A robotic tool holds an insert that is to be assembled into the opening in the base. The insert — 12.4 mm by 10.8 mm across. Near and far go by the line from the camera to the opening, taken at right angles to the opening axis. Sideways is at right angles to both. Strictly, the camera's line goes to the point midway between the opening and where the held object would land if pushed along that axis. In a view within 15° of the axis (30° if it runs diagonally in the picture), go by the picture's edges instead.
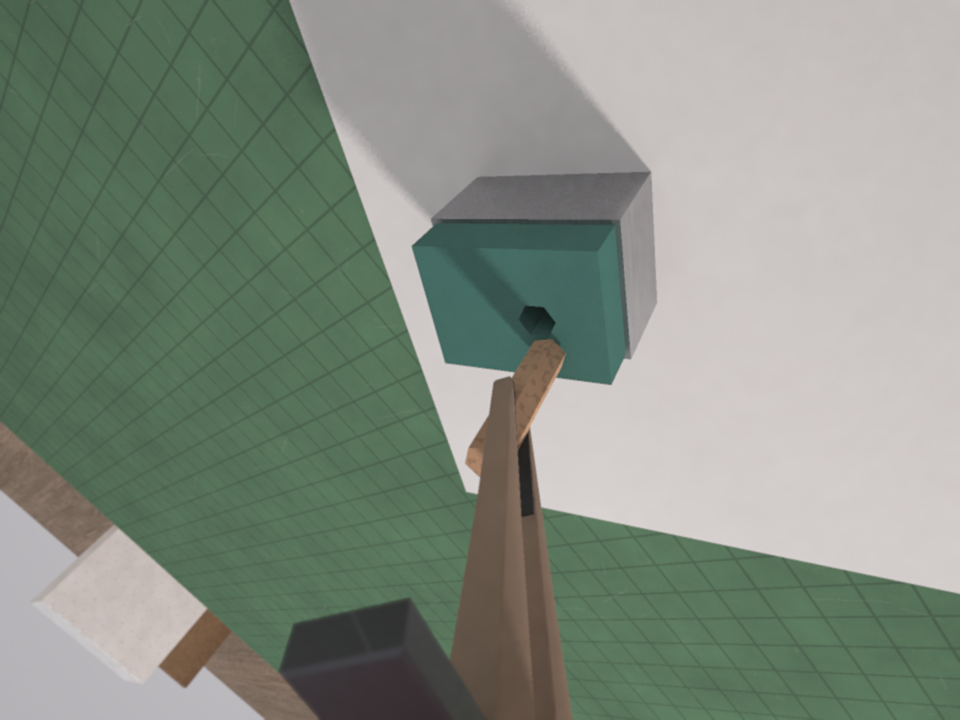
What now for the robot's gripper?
Tilt the insert's rear end 5° away from the camera, pivoting on its leading end. Twist it 9° clockwise, as seen from its rear end. Move the insert 9 mm left and 8 mm toward the camera. Then push it straight in.
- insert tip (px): (547, 354)
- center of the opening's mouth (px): (536, 321)
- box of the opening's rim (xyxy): [519, 305, 555, 336]
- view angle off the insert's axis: 38°
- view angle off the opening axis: 41°
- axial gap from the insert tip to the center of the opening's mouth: 2 mm
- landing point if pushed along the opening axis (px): (550, 350)
